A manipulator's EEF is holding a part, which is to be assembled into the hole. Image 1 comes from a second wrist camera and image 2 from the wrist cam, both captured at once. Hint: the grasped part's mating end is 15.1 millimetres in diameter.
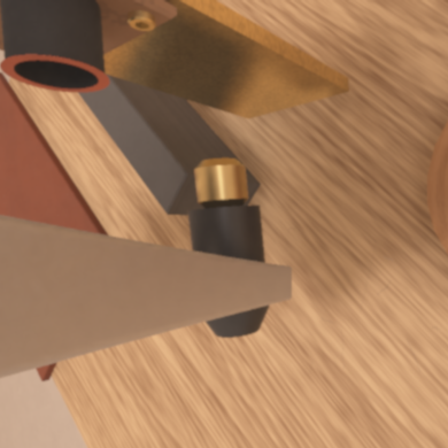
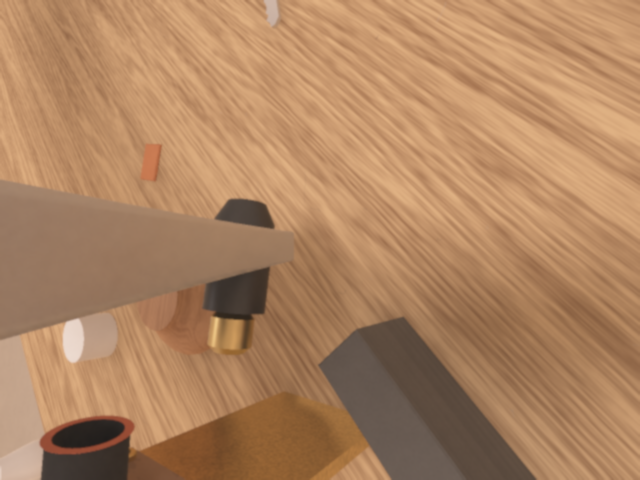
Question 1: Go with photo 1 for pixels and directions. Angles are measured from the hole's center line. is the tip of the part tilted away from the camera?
no
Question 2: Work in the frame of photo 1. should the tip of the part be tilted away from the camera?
yes
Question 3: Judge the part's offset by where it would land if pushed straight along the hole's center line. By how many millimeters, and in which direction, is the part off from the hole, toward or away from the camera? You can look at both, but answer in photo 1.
25 mm away from the camera
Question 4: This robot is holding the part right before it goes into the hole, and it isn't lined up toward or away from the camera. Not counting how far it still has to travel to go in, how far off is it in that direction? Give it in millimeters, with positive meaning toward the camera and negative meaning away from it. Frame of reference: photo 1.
-25 mm
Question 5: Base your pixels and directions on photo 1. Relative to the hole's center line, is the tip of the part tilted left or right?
Left
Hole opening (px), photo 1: [57, 75]
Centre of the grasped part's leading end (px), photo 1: [219, 160]
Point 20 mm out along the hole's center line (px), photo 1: [64, 170]
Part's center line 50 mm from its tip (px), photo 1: [236, 323]
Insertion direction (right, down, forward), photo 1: [-0.04, -1.00, -0.06]
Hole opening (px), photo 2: [89, 432]
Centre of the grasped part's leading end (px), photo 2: [228, 351]
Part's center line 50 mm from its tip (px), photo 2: [246, 209]
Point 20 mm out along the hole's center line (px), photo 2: [96, 350]
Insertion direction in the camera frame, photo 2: [-0.05, 1.00, -0.06]
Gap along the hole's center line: 12 mm
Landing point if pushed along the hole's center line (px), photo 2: [226, 386]
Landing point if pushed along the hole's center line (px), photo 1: [217, 120]
